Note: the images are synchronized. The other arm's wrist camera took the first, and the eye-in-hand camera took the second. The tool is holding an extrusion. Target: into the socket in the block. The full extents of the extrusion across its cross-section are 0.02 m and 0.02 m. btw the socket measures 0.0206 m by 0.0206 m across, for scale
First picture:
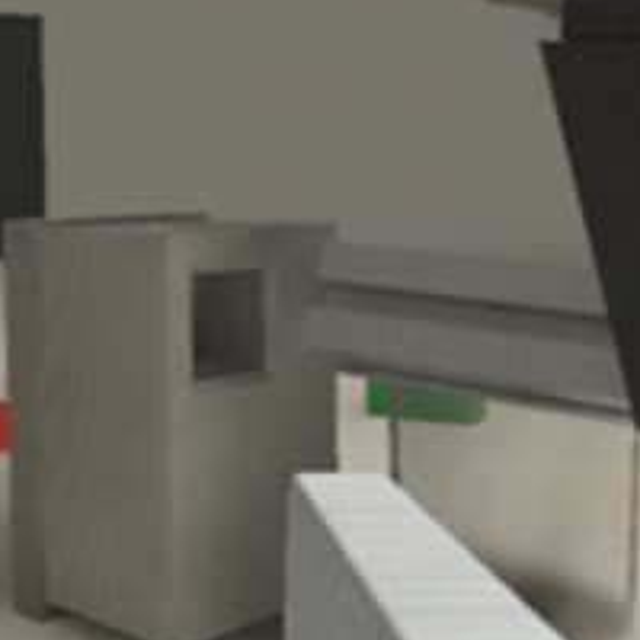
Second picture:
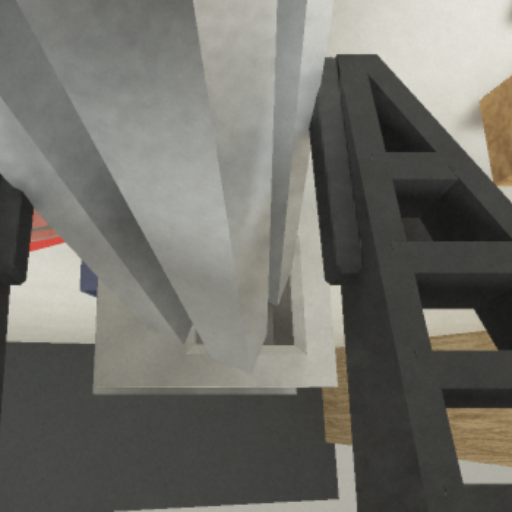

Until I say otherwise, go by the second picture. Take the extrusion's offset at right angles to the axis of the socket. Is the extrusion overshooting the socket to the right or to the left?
left

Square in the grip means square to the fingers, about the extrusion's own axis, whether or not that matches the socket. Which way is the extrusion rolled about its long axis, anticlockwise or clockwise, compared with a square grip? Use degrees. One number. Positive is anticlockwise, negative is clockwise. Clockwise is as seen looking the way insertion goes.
-24

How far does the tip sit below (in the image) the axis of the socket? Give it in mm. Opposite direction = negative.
4

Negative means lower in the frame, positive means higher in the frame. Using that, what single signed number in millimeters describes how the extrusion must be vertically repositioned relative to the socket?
+4 mm

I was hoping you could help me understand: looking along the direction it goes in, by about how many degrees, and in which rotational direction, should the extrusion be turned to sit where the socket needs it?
24° counterclockwise

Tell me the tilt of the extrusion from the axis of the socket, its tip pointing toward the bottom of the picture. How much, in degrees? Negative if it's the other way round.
5

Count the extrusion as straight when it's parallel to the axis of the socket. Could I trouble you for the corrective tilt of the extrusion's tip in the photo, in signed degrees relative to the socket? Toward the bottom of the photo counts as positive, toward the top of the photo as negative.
-5°
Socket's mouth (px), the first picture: (236, 324)
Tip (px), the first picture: (334, 308)
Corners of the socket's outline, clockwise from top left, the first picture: (197, 274), (271, 267), (272, 371), (199, 384)
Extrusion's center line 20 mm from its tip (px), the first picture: (438, 323)
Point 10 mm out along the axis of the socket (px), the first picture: (276, 328)
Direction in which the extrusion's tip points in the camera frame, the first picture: [-0.79, -0.10, 0.61]
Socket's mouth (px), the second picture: (244, 292)
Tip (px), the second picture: (219, 297)
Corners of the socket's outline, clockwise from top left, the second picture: (195, 242), (290, 244), (296, 344), (196, 343)
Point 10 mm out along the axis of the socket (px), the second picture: (254, 285)
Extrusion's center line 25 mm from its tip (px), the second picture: (208, 260)
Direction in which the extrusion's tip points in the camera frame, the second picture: [0.12, 0.41, 0.90]
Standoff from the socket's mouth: 17 mm
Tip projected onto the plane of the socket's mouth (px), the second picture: (207, 309)
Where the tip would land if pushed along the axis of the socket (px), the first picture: (264, 302)

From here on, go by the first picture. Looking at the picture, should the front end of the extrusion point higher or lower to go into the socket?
lower

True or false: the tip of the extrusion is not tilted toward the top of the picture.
False
